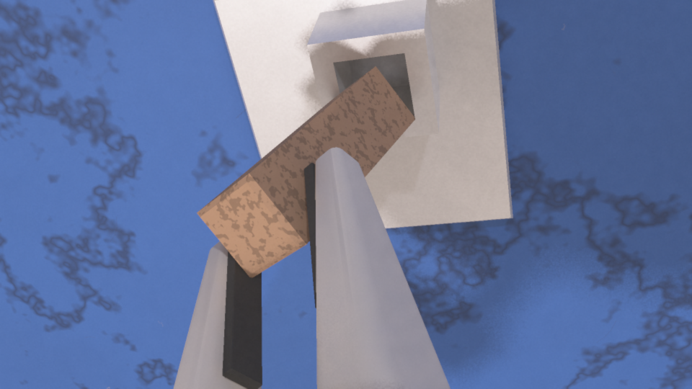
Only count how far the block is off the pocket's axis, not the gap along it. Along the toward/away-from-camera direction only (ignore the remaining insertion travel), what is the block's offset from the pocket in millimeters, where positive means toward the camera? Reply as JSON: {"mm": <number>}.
{"mm": -3}
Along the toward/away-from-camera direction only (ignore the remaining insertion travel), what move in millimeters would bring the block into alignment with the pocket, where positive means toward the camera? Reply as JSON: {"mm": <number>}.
{"mm": 3}
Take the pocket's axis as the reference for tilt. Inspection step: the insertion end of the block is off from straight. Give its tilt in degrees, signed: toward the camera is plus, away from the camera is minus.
-3°
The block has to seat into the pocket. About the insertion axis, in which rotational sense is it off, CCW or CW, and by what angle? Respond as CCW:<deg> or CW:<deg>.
CCW:32
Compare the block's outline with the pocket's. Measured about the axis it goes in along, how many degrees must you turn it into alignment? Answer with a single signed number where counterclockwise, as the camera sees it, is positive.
-32 degrees
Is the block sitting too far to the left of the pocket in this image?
No
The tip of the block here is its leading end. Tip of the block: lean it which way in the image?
Left
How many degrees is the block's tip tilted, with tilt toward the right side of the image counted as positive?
17°
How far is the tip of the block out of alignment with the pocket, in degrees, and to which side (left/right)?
17 degrees, right
